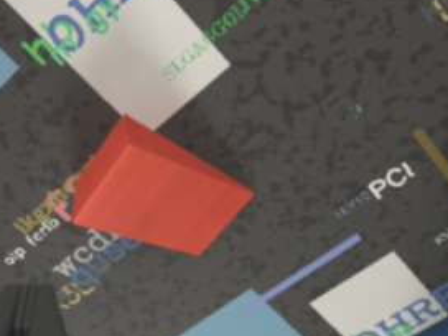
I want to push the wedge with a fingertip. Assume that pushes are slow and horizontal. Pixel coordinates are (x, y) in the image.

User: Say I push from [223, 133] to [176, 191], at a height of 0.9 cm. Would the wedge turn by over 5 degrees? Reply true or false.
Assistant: true
